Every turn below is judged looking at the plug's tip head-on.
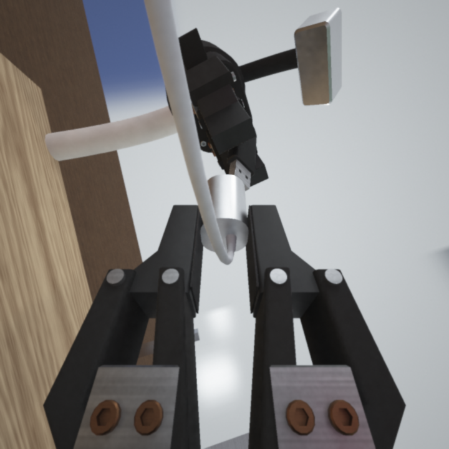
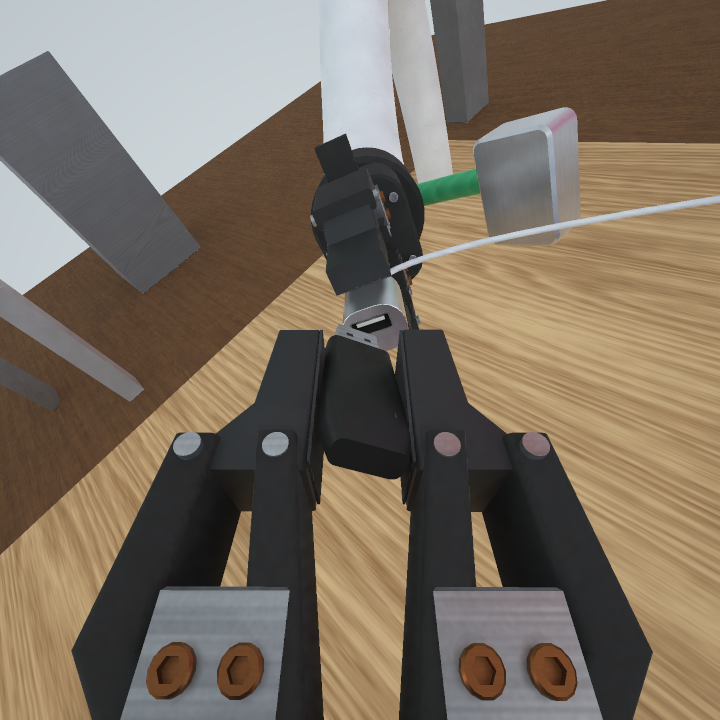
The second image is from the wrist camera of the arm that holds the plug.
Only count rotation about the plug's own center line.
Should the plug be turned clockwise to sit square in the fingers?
Yes
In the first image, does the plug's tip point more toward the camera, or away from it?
Toward
